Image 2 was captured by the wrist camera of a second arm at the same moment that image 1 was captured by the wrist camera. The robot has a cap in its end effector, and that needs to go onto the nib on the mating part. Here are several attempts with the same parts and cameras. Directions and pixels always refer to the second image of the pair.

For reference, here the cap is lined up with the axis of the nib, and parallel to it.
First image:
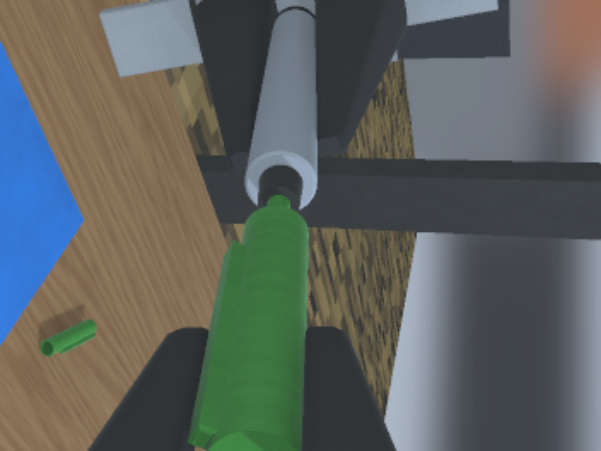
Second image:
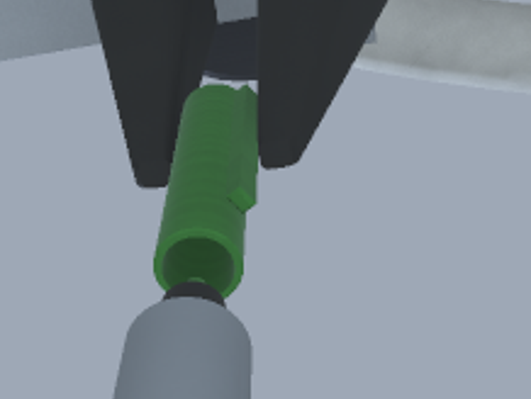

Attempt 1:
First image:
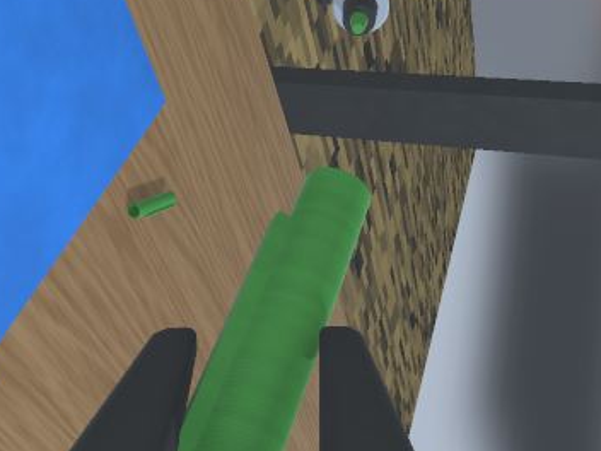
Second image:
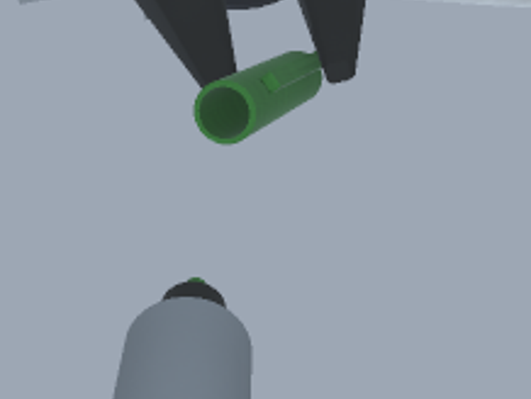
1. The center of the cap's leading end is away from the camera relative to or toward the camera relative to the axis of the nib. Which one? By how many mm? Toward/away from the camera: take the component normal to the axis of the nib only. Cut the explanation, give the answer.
2.2 mm away

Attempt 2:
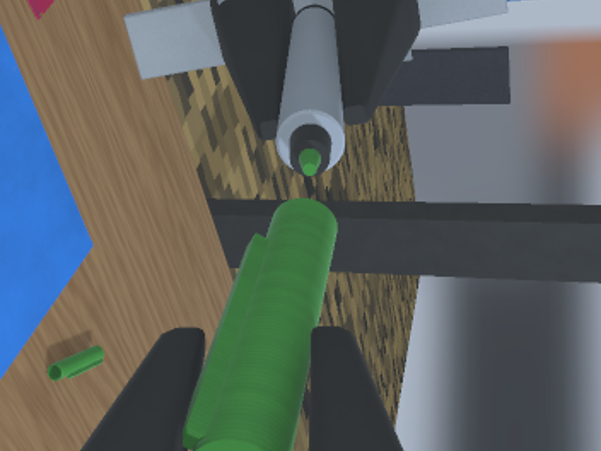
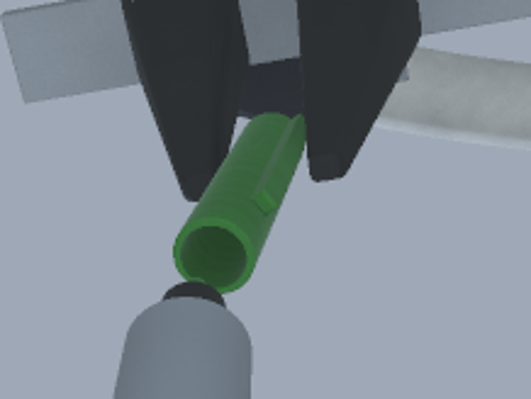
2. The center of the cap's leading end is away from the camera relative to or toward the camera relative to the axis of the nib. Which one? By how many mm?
3.7 mm away

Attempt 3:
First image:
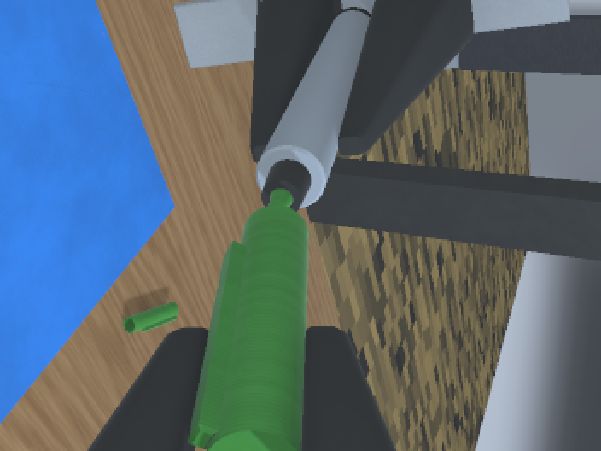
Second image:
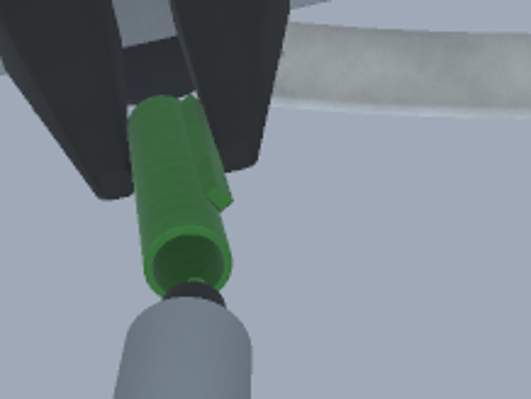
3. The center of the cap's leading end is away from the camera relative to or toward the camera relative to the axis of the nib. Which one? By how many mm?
0.9 mm away
